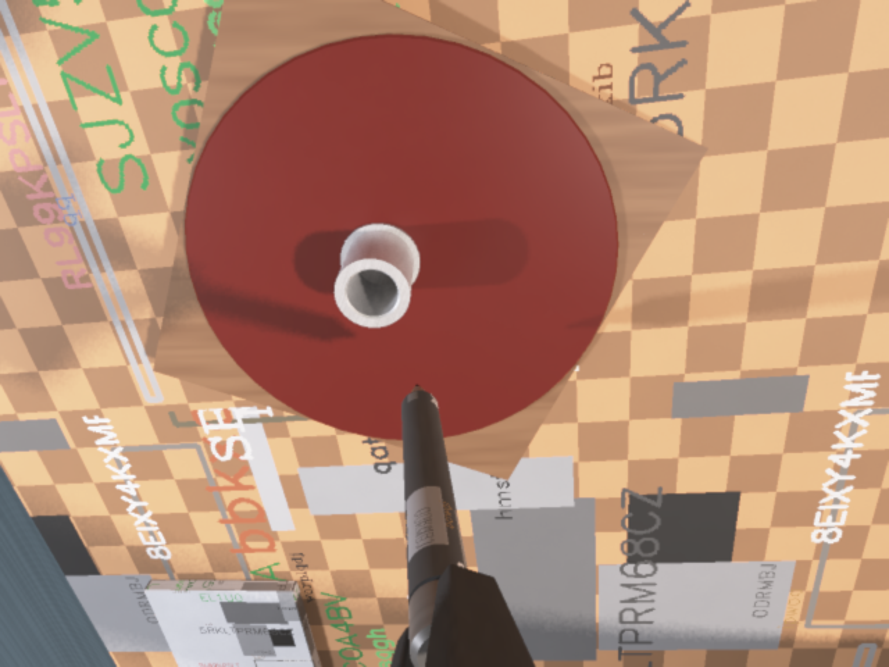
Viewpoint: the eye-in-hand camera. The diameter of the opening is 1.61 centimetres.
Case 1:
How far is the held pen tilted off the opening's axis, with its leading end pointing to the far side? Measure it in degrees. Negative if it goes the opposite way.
+14
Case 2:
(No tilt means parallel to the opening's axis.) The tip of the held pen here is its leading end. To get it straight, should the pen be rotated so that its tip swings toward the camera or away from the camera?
Toward the camera
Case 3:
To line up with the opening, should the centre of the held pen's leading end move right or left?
left
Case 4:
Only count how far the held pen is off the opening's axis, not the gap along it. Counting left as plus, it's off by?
-18.1 mm
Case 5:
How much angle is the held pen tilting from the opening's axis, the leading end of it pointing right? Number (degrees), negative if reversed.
-3
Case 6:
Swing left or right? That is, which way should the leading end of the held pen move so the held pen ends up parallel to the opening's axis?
right
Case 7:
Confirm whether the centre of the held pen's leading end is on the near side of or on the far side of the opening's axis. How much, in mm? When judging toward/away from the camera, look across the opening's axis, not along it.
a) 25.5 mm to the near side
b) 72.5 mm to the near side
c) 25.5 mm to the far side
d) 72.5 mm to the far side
c
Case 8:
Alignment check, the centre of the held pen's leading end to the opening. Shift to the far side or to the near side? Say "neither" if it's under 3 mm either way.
near side
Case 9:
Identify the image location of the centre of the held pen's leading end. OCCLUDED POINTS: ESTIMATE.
(417, 385)
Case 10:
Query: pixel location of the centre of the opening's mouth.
(372, 294)
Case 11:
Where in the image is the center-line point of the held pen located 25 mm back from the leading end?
(420, 418)
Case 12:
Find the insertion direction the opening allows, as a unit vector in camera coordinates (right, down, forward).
[0.00, -0.49, 0.87]
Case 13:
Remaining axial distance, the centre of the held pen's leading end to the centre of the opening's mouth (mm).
8.7 mm
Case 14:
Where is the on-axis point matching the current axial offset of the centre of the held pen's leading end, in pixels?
(369, 306)
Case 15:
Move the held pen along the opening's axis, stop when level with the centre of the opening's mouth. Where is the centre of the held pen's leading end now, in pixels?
(418, 370)
